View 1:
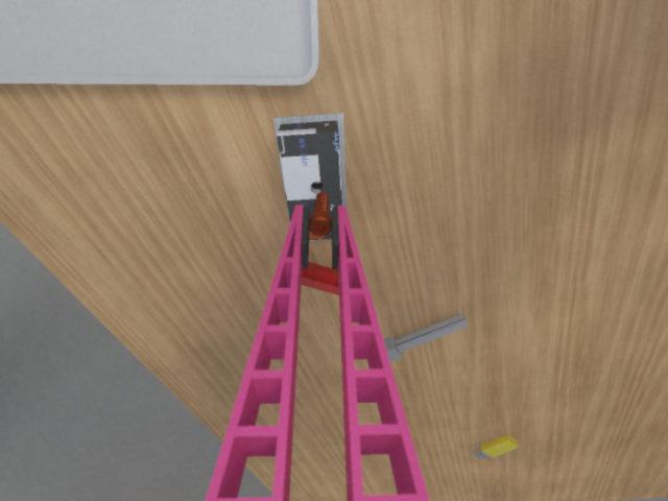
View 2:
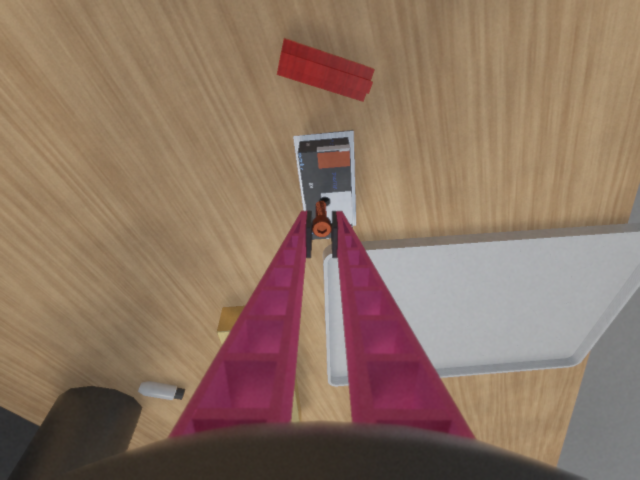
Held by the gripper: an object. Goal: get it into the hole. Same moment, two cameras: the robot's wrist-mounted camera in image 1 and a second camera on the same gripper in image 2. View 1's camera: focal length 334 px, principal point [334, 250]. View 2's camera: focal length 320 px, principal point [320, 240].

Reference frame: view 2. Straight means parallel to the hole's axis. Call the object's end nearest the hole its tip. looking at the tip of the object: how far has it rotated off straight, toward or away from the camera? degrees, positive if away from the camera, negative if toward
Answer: +3°
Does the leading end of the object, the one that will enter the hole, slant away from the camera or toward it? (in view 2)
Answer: away
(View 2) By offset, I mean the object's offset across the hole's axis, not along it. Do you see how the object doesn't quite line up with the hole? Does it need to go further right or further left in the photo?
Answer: It needs to go further right.
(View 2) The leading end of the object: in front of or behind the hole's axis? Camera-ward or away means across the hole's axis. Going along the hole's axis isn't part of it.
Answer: in front
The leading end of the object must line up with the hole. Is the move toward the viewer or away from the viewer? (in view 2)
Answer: away
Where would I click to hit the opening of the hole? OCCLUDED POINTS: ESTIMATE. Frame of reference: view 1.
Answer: [317, 188]
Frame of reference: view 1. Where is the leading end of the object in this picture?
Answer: [321, 197]
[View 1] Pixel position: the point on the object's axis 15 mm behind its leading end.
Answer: [320, 215]
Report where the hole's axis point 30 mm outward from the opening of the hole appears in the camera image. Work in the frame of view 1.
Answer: [316, 220]
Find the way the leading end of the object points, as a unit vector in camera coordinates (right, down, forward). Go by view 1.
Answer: [0.00, -0.62, 0.79]
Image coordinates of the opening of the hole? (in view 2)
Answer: [324, 201]
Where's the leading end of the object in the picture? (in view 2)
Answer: [320, 205]
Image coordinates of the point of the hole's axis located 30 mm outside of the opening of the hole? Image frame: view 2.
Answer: [325, 232]
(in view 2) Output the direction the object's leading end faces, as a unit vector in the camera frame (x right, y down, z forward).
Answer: [-0.02, -0.55, 0.84]
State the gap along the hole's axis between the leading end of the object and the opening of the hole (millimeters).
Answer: 7
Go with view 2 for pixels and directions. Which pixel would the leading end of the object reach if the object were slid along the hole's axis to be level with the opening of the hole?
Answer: [320, 199]
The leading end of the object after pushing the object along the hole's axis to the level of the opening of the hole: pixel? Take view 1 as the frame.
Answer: [321, 191]
